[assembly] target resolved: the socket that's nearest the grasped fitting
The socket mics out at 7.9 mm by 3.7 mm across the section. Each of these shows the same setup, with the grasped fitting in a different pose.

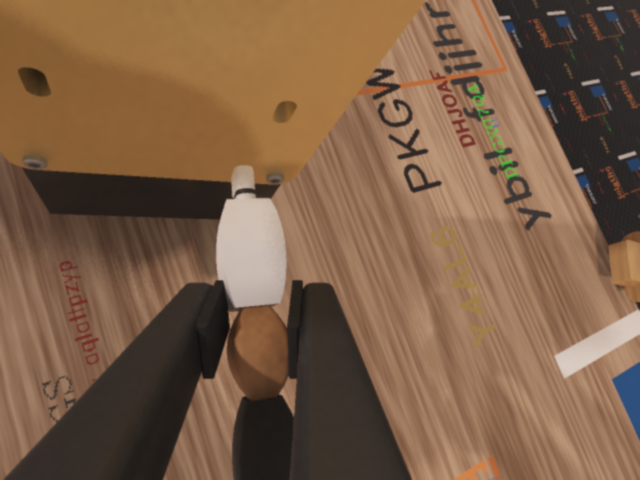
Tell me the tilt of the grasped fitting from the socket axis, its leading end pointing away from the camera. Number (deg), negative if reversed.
-3
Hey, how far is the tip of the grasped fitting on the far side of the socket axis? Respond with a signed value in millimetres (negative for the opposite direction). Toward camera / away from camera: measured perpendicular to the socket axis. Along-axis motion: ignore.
1.0
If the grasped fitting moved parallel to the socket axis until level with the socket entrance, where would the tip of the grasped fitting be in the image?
(239, 115)

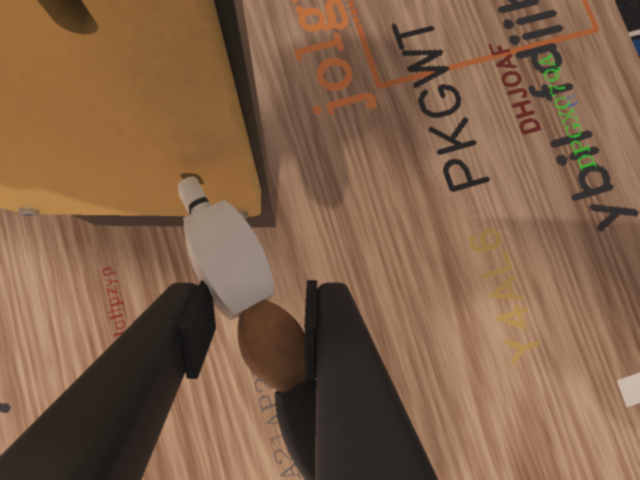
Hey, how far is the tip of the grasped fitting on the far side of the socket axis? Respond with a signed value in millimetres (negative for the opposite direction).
-6.6
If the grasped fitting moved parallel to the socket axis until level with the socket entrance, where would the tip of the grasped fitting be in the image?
(187, 168)

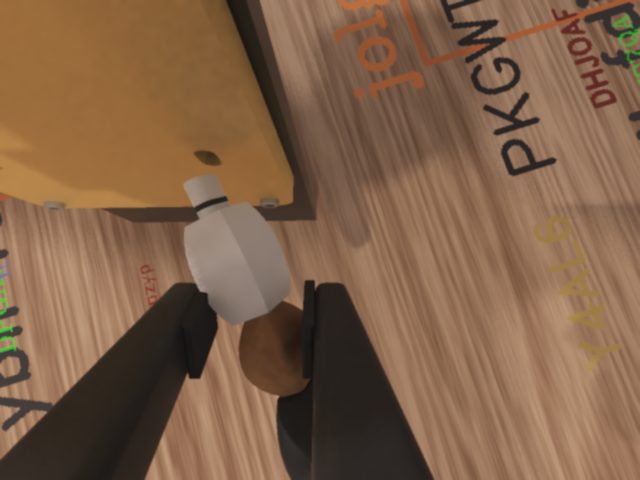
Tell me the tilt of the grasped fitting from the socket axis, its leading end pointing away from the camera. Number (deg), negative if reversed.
-6
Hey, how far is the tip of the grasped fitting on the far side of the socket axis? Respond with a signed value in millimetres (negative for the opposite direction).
-0.8
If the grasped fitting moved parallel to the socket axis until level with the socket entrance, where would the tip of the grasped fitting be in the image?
(200, 156)

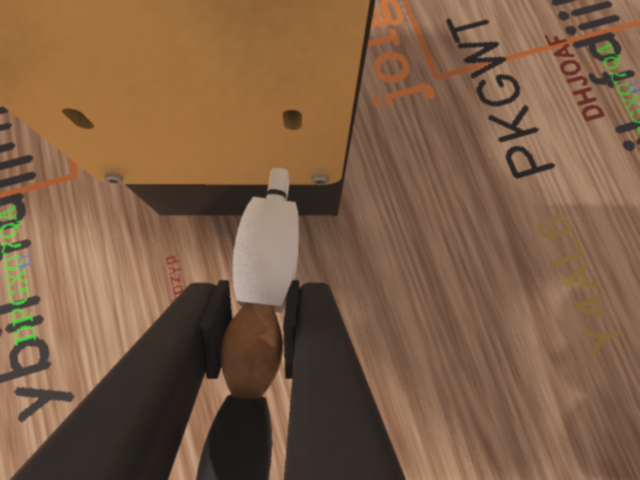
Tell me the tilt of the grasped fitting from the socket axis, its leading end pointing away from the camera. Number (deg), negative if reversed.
2
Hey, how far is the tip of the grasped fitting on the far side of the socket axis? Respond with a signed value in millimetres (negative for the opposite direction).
0.3
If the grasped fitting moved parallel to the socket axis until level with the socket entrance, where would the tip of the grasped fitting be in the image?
(281, 120)

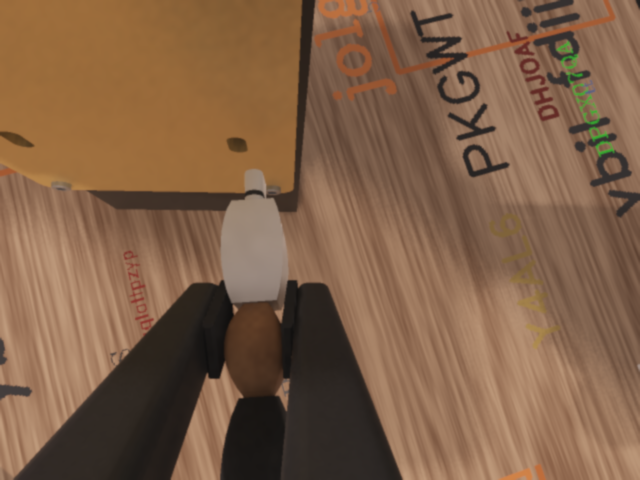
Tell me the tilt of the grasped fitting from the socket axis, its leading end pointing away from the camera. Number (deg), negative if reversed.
10
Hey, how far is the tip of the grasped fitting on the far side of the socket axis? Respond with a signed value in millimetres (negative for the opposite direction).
-1.3
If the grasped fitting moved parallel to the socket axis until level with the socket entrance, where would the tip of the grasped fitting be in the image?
(256, 144)

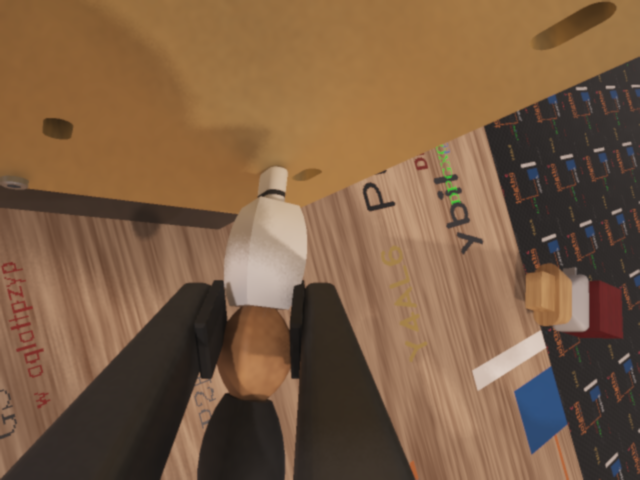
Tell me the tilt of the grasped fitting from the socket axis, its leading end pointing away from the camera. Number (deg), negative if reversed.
2
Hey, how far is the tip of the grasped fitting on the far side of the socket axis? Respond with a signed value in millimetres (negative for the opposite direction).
-1.9
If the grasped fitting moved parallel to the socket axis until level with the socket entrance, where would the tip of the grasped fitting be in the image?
(273, 171)

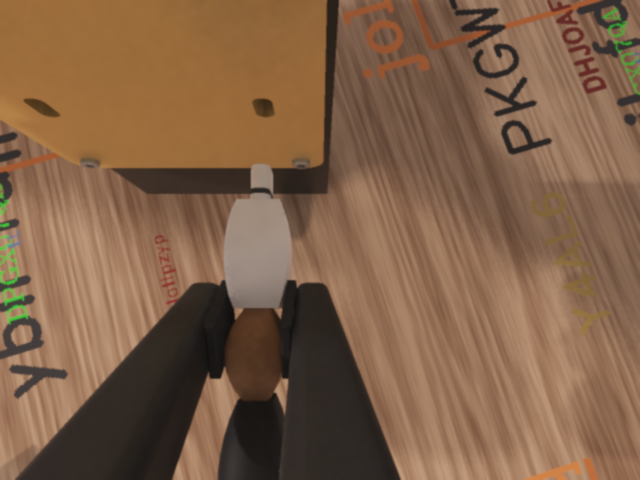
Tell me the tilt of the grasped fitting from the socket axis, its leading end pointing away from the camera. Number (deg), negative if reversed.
0
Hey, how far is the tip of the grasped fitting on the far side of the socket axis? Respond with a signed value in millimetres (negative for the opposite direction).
0.0
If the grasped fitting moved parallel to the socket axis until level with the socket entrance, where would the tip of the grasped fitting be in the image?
(263, 108)

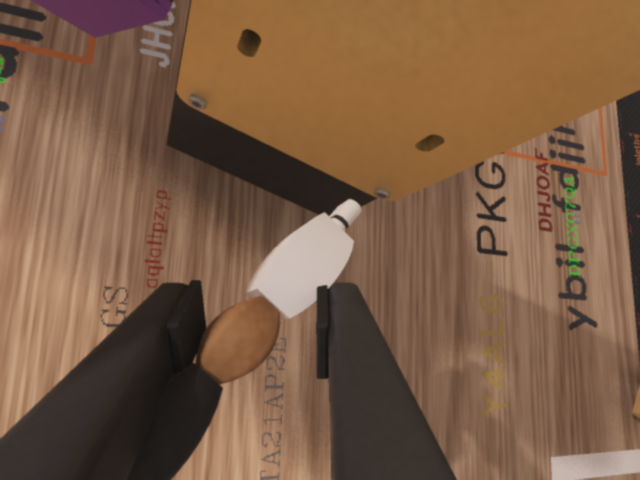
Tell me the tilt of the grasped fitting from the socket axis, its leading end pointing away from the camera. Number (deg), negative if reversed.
10
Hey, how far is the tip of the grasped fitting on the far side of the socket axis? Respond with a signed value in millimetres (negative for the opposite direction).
-3.2
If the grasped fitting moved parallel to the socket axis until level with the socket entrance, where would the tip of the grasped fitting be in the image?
(378, 120)
